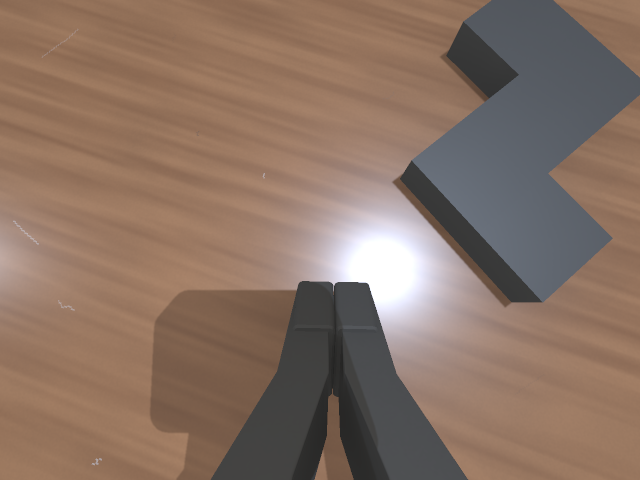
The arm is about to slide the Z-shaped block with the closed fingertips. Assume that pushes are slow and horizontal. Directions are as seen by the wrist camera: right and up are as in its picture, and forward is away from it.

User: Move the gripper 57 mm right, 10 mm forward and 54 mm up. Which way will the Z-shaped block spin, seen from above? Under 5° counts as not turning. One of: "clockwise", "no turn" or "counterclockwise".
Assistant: no turn
